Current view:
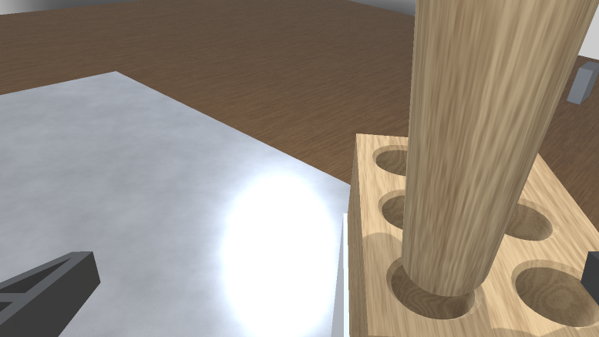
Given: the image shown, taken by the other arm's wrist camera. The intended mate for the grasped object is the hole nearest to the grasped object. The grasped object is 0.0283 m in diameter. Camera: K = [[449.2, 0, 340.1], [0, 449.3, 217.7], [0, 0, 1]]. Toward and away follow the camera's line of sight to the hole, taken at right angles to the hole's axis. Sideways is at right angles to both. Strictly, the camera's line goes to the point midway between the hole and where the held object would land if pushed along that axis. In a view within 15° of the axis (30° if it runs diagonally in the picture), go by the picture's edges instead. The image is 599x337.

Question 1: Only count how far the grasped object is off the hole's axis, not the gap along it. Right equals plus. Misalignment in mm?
1.2 mm

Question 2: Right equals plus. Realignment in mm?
-1.2 mm

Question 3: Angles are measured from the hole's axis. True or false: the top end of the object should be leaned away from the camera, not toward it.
True

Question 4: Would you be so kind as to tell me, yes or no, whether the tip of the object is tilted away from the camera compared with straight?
Yes

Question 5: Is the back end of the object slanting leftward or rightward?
It slants leftward.

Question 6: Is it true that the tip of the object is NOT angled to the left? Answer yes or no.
yes

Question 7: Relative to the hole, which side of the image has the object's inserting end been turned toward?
Right
